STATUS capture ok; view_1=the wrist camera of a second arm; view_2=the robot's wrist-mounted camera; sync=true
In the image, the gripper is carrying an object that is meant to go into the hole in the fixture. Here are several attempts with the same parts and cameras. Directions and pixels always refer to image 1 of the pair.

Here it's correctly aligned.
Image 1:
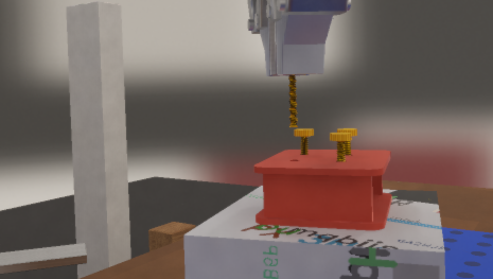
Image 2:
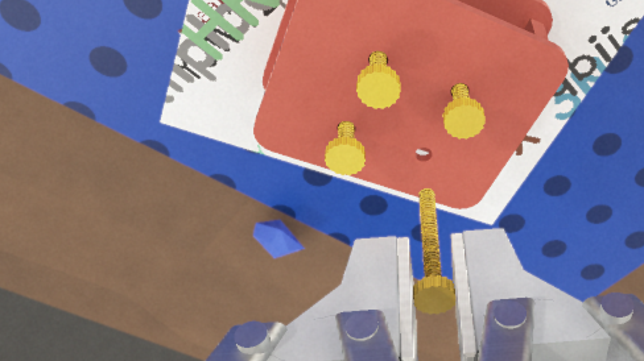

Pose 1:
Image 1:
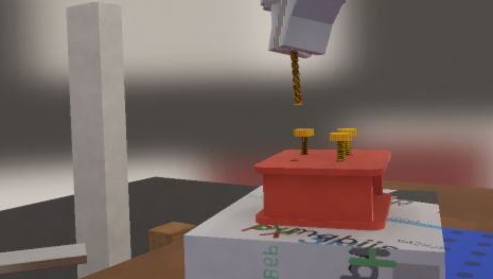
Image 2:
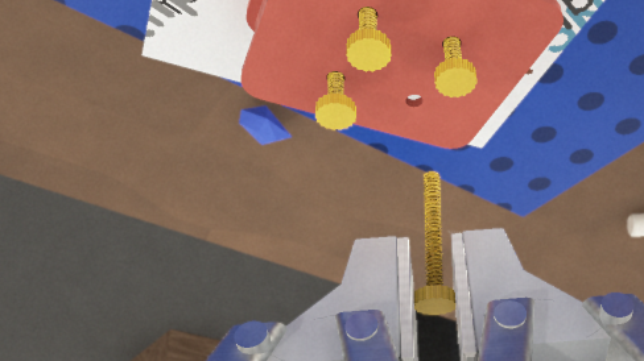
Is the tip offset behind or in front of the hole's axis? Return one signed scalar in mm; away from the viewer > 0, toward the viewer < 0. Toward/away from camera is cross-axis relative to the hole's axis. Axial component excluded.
-1.7

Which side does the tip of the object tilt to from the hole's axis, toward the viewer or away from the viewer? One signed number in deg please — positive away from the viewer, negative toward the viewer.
-1.8

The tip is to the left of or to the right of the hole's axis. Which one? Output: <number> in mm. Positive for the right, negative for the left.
1.8
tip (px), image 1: (298, 104)
